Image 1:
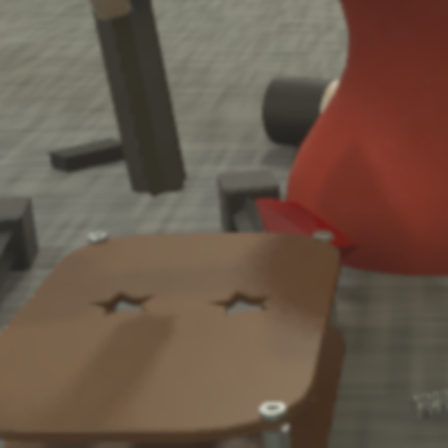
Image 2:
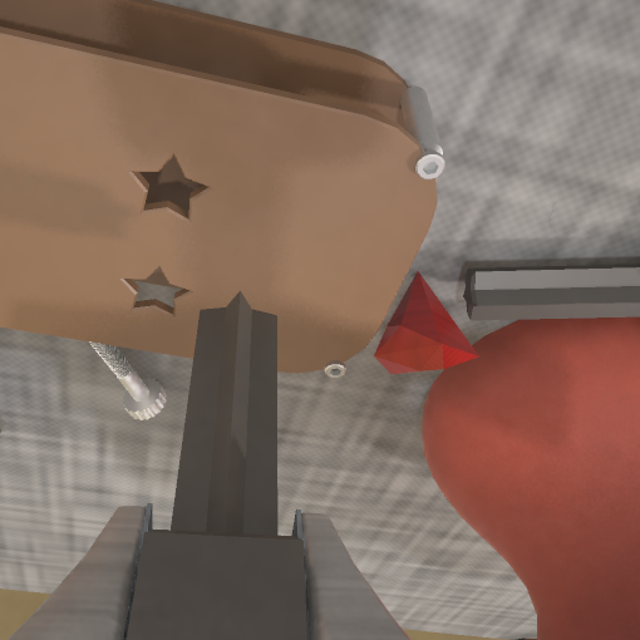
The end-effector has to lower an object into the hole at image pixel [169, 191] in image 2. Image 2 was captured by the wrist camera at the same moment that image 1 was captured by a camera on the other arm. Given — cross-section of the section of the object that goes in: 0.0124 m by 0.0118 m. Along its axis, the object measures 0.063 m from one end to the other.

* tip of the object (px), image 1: (162, 190)
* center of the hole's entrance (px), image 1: (123, 303)
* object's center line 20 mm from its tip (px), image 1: (143, 98)
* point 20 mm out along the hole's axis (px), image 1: (112, 212)
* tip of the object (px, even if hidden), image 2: (238, 318)
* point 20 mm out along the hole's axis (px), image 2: (151, 268)
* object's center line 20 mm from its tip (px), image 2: (232, 411)
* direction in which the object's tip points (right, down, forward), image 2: [0.00, -0.66, 0.75]
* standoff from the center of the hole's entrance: 20.3 mm
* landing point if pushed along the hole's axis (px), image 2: (245, 239)
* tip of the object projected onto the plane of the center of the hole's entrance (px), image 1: (171, 278)

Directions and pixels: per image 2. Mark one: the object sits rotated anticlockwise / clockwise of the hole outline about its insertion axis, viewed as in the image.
anticlockwise

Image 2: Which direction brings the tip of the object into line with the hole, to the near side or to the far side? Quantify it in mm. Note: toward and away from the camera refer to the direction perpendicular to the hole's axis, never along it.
near side, 7.8 mm

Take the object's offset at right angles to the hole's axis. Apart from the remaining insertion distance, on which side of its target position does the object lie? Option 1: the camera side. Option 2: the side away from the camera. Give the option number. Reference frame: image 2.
2

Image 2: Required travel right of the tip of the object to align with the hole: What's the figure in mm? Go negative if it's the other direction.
-14.6

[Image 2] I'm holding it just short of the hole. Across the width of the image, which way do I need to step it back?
To the left.

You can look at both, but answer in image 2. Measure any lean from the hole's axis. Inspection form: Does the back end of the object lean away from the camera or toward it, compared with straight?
The back end leans 6° toward the camera.

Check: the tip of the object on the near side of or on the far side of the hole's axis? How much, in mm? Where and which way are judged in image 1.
far side, 12.5 mm

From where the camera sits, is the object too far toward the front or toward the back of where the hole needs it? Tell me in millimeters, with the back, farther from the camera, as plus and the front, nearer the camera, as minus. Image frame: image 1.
+12.5 mm

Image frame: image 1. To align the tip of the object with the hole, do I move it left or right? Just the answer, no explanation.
left

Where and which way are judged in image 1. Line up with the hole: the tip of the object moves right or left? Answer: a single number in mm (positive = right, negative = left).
-10.8
